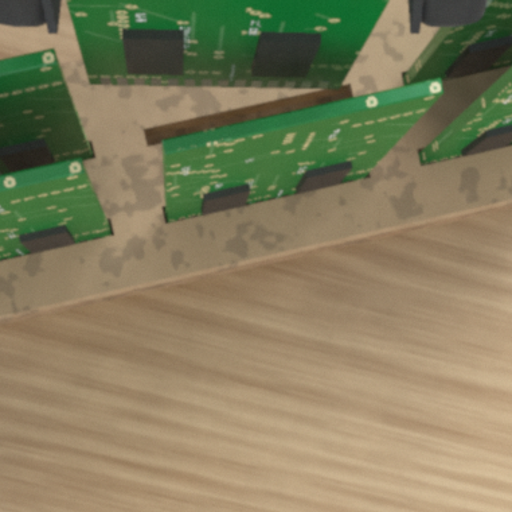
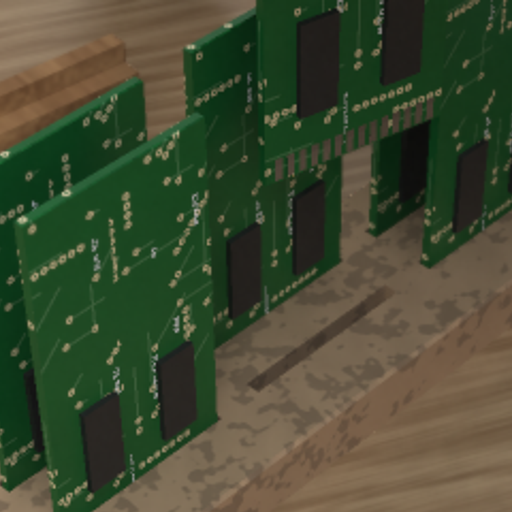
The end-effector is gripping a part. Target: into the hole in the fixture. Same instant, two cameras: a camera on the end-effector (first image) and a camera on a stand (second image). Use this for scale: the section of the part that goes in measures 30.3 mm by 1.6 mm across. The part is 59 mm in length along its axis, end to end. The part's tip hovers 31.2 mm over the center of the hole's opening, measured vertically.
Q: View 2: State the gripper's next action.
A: Twist the part 13.0 degrees counterclockwise, as seen from its upper end. Shift the part 3.5 mm left and 5.5 mm closer to the camera. Then guide it straight in.
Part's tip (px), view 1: (215, 80)
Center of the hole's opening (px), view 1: (249, 114)
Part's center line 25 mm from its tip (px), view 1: (223, 21)
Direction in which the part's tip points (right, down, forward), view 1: [-0.08, -0.11, 0.99]
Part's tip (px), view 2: (351, 148)
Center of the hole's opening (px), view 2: (323, 336)
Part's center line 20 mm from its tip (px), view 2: (354, 27)
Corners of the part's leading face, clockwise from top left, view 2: (259, 181), (433, 111), (440, 116), (265, 187)
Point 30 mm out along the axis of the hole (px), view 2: (326, 178)
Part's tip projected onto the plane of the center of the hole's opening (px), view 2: (346, 313)
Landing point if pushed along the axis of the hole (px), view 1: (208, 131)
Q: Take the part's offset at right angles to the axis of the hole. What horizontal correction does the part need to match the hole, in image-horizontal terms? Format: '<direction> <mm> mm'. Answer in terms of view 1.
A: right 6.0 mm
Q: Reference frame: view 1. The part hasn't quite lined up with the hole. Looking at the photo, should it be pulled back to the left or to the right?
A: It should be pulled back to the right.
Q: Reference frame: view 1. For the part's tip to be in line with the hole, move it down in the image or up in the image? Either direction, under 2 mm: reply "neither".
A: Up
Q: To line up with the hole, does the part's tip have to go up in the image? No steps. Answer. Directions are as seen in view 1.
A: Yes
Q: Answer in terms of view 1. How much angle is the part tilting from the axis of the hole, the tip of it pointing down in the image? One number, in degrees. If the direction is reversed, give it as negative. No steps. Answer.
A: 0.0
